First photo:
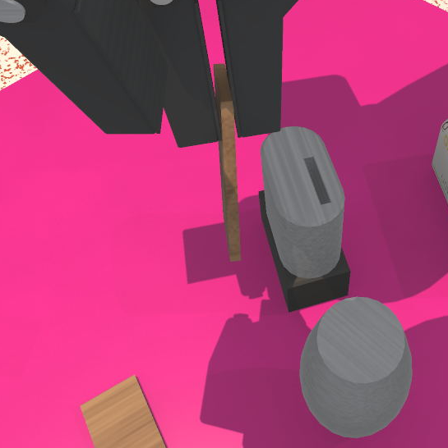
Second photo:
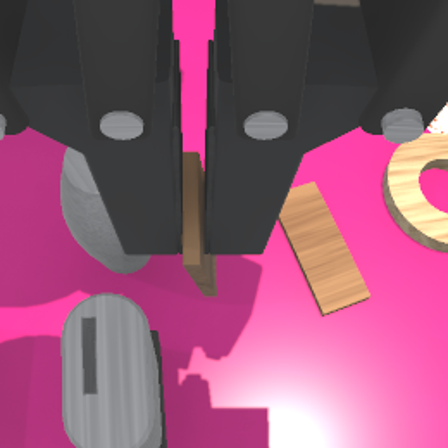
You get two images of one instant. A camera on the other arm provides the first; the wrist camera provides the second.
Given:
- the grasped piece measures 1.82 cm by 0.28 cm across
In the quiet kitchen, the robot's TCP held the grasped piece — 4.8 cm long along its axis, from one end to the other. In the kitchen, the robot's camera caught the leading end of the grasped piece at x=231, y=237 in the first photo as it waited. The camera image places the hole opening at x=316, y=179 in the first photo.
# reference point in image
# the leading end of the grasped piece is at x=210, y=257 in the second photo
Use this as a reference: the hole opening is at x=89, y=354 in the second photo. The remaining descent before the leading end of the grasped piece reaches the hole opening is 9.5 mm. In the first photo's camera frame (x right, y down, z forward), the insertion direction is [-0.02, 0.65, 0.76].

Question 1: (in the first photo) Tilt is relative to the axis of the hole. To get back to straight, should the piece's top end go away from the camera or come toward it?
Toward
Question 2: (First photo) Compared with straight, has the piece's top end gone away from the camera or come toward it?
Away
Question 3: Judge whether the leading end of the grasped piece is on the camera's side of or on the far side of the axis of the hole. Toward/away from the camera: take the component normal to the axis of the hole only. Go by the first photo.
camera's side
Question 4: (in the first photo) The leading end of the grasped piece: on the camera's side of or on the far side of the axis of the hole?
camera's side
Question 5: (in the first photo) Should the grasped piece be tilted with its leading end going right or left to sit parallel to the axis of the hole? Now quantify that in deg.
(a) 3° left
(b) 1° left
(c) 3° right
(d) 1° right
c
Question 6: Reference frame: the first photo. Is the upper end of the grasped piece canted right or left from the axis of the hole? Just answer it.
right
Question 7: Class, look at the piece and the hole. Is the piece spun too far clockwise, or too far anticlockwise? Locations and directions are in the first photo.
clockwise
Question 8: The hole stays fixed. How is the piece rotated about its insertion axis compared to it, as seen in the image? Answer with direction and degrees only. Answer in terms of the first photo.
clockwise 4 degrees
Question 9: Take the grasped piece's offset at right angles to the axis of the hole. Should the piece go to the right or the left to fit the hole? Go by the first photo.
It should go to the right.
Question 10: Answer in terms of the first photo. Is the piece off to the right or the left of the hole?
It's off to the left.
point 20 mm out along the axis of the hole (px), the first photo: x=317, y=137
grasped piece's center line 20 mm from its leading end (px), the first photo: x=228, y=179
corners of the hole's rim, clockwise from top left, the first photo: x=303, y=158, x=313, y=155, x=330, y=201, x=321, y=204
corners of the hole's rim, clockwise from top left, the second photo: x=82, y=318, x=95, y=317, x=96, y=393, x=83, y=393
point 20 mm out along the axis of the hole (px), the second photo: x=73, y=328
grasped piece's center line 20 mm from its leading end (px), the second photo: x=203, y=240
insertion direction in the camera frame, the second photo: [0.00, 0.42, 0.91]
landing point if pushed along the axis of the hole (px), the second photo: x=209, y=273
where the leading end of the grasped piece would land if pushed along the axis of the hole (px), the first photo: x=235, y=254
